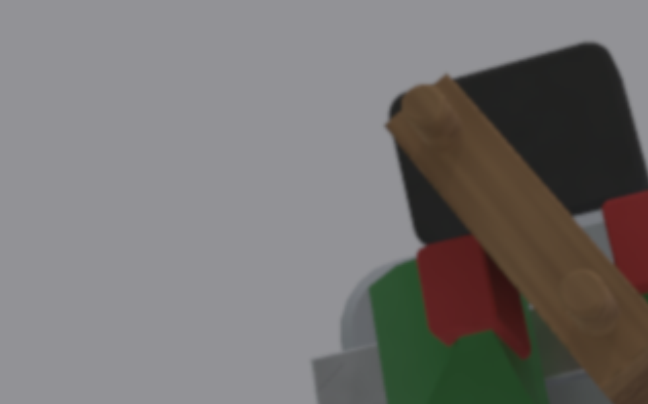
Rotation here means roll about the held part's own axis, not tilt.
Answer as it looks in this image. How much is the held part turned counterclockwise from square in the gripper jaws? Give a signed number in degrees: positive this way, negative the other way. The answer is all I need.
+27
